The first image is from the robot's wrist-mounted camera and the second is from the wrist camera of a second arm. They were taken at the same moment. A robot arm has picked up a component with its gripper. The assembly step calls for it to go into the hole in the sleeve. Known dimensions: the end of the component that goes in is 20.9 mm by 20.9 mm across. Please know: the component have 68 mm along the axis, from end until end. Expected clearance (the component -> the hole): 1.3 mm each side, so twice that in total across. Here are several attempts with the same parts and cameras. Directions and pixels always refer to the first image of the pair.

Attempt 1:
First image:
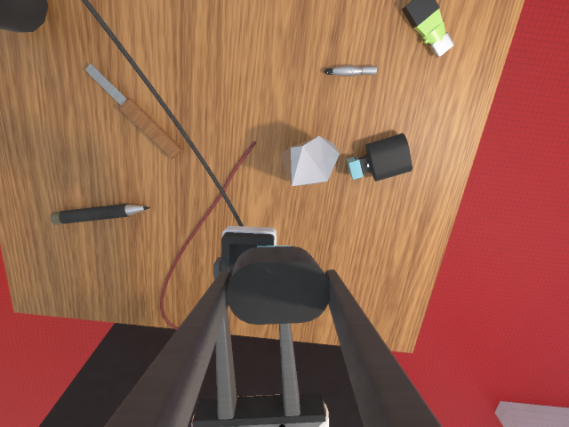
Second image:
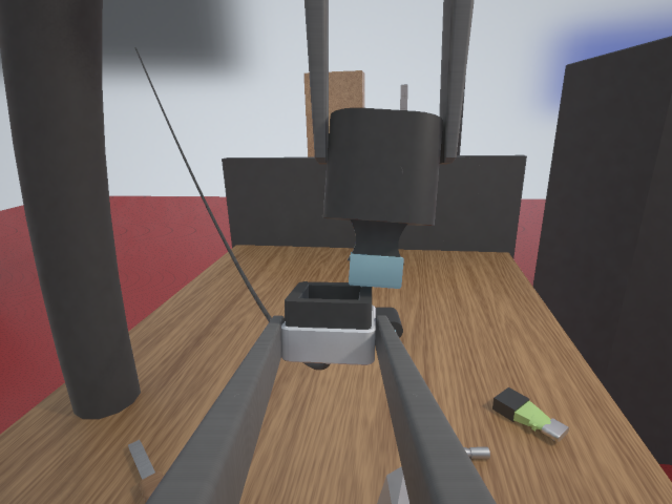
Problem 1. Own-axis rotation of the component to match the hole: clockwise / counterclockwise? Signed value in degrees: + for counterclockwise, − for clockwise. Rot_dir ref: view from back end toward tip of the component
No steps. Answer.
-3.2
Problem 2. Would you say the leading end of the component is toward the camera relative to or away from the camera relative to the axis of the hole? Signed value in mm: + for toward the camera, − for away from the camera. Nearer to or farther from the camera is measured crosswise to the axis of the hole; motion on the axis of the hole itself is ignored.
4.8
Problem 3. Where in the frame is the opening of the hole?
(246, 261)
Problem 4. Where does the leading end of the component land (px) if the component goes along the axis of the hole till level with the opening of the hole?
(273, 259)

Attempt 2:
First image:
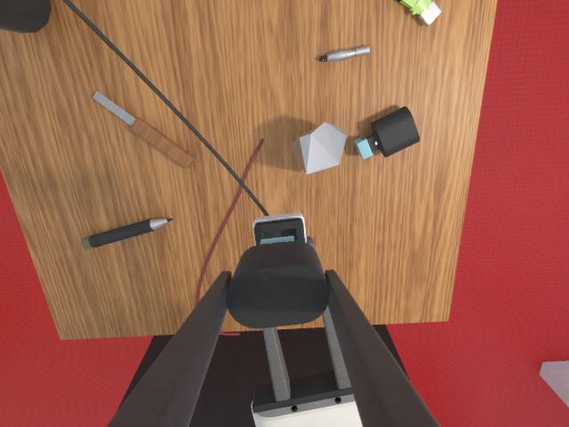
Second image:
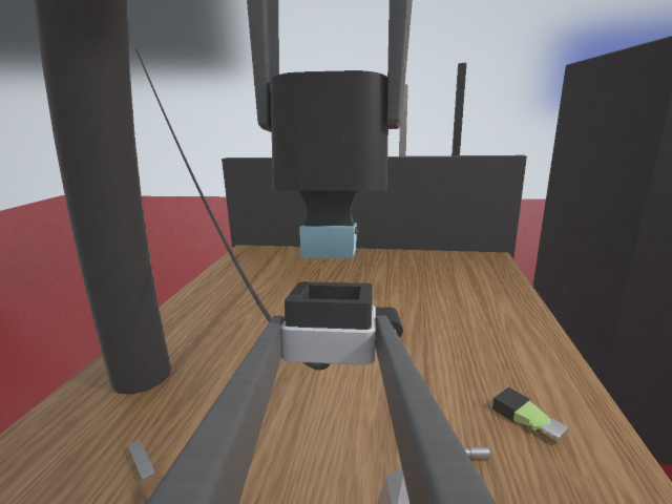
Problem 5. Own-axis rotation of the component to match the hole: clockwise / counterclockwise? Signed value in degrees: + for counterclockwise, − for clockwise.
0.0
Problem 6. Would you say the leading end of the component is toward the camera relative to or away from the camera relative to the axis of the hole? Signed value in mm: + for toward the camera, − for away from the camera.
0.4
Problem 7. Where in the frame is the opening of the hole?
(281, 246)
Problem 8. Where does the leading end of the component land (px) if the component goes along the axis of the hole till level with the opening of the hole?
(279, 246)
